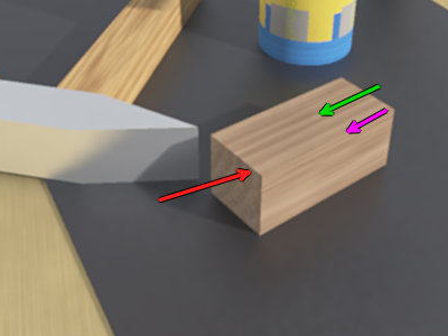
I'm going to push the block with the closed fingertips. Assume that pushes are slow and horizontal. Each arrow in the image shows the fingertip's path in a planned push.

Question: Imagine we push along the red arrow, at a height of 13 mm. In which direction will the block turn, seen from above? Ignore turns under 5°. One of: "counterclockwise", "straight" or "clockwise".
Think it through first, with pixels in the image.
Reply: The push goes from [160, 199] to [248, 172].
In the image, it goes mostly right.
The center of mass is at [303, 150]. Projected to the push's height, it's at [303, 155].
The push's line passes through the center of mass.
Pushing right, through the center of mass, slides it with almost no turn.
Answer: straight
